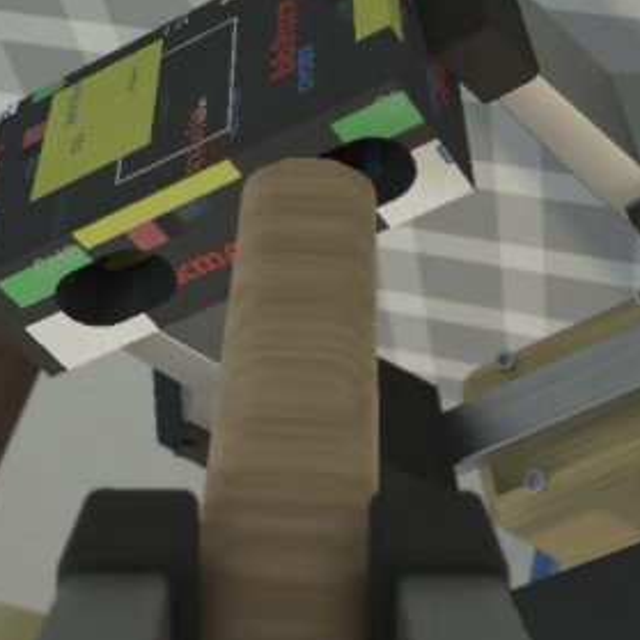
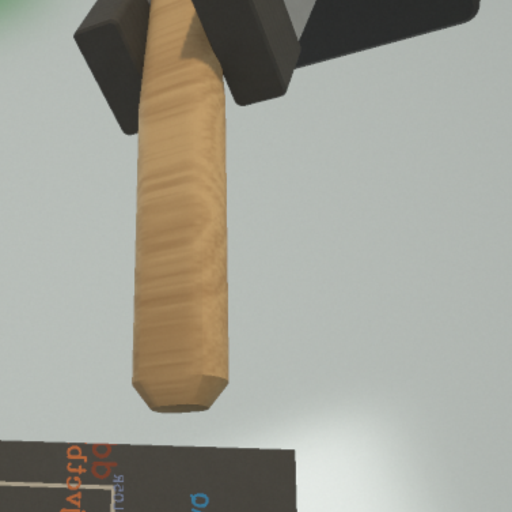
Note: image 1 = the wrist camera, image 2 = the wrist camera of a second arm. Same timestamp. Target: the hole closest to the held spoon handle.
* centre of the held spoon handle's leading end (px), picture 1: (310, 178)
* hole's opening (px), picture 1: (349, 181)
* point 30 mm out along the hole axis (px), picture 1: (358, 362)
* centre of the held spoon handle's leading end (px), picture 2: (179, 408)
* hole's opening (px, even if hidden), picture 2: (190, 449)
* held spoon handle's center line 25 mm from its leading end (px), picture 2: (180, 259)
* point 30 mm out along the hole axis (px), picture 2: (190, 250)
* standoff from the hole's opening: 7 mm
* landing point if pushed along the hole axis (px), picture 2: (179, 452)
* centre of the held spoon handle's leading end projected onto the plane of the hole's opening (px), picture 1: (309, 143)
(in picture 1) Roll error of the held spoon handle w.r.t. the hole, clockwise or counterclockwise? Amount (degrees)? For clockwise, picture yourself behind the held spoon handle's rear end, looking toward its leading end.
32 degrees clockwise
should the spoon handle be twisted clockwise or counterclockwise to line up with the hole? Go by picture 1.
counterclockwise
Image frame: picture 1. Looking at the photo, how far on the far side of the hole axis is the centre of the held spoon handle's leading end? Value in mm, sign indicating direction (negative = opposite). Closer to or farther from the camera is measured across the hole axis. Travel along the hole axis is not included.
-7
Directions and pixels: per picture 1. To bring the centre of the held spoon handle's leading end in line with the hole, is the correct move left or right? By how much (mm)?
5 mm right
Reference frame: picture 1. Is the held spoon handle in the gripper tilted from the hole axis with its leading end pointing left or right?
right
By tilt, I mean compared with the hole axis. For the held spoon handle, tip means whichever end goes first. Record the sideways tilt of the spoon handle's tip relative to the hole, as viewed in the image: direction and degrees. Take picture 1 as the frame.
Right, 2°
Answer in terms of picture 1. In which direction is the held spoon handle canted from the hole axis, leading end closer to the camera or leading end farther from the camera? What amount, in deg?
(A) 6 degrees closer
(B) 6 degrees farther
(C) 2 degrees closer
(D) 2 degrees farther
B
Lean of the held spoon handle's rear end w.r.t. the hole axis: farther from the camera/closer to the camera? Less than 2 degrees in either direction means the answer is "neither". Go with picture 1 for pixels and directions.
closer
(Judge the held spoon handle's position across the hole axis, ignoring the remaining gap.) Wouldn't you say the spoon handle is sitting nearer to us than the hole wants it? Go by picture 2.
No
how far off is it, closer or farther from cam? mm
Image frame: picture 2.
farther, 8 mm
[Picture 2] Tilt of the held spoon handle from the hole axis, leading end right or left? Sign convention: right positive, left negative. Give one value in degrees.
0
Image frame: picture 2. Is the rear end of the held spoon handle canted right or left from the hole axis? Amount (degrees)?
0 degrees
